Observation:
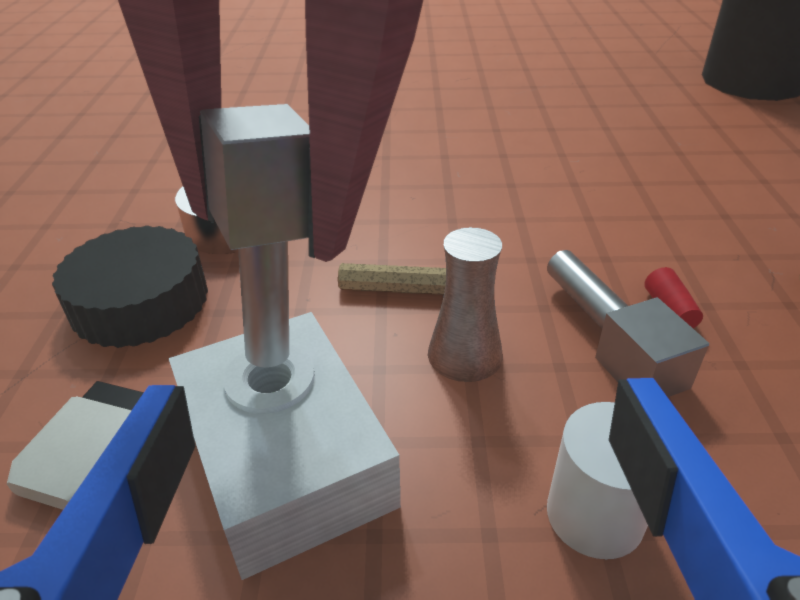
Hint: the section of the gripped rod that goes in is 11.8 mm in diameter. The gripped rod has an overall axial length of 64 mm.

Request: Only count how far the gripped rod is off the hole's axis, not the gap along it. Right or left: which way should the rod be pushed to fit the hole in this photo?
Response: It should be pushed to the left.
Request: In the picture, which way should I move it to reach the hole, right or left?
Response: left
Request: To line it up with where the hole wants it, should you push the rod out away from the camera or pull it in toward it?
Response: Push out
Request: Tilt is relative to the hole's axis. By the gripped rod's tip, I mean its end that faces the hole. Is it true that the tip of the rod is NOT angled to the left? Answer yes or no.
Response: no
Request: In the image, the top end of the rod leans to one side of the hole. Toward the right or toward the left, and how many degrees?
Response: Toward the right, 7°
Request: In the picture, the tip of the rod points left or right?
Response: left
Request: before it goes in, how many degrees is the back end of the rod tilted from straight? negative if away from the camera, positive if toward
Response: -4°
